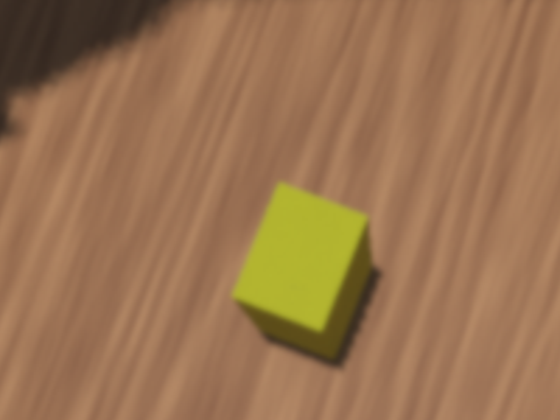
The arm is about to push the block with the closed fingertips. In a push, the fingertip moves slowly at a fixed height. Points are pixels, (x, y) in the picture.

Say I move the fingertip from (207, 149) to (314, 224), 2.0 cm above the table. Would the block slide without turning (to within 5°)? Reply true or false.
false
